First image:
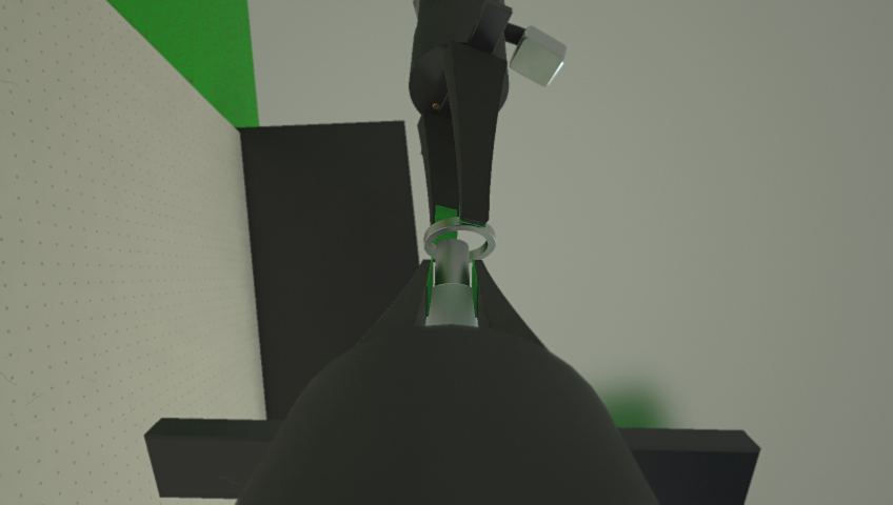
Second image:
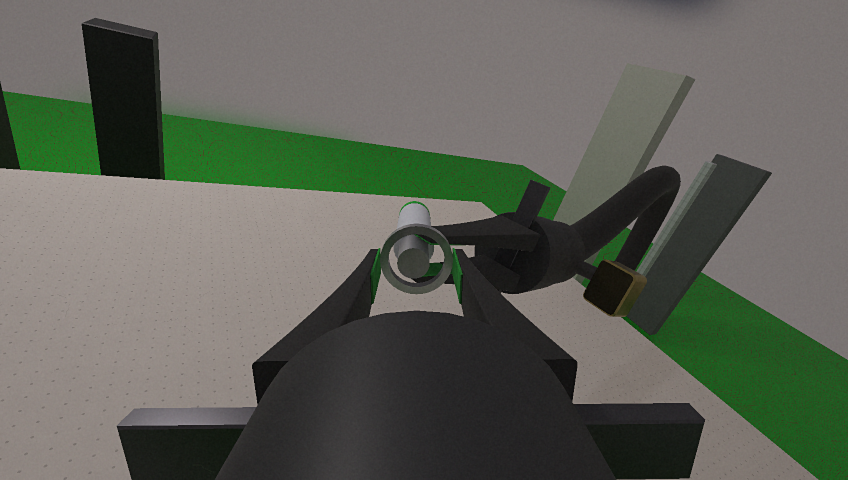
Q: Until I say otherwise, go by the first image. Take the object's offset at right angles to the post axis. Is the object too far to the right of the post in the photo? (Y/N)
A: Y
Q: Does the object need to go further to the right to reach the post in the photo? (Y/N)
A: N
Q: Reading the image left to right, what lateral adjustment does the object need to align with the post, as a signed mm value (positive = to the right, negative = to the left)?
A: -4 mm
